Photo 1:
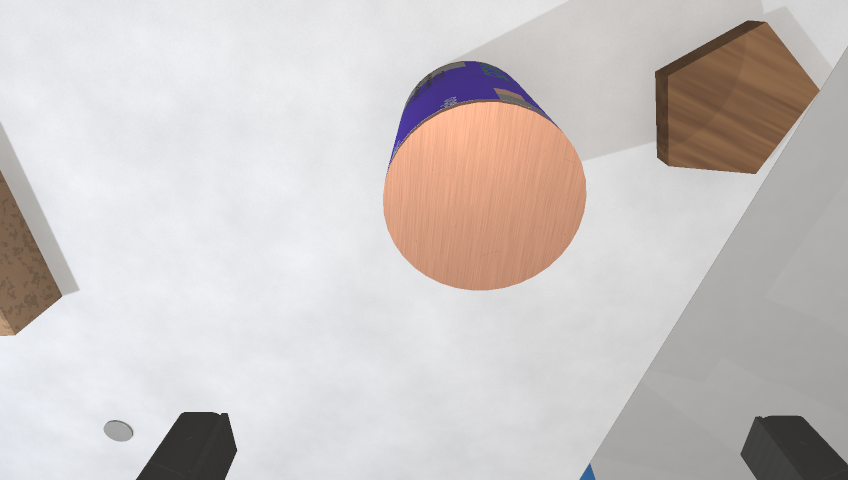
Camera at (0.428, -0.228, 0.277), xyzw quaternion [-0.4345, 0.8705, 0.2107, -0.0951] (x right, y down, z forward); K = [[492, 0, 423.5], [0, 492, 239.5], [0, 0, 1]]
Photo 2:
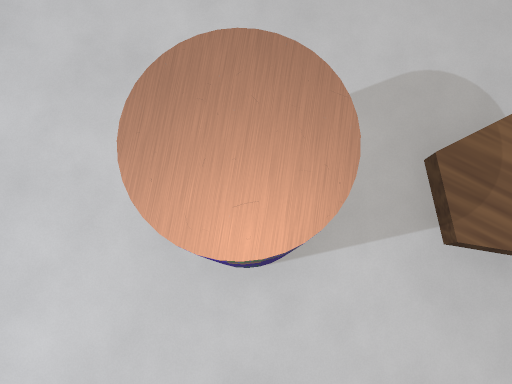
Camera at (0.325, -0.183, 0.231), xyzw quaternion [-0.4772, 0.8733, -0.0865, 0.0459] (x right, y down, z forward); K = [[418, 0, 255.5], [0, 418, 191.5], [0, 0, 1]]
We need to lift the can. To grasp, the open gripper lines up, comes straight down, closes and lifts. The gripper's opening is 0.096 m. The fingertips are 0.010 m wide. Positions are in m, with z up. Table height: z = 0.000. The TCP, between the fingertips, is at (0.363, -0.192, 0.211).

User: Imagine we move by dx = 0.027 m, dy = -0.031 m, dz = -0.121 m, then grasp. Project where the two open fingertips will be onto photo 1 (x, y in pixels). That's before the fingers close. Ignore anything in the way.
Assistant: (355, 93) and (615, 91)

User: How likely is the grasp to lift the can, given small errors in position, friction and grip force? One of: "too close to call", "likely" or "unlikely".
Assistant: unlikely

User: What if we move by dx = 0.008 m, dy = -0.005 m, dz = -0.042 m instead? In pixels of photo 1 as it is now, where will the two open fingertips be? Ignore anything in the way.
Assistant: (286, 274) and (661, 274)

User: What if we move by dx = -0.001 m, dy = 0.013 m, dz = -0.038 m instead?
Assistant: (253, 341) and (616, 342)

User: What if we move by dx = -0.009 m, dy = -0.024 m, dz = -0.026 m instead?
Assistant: (374, 318) and (799, 319)
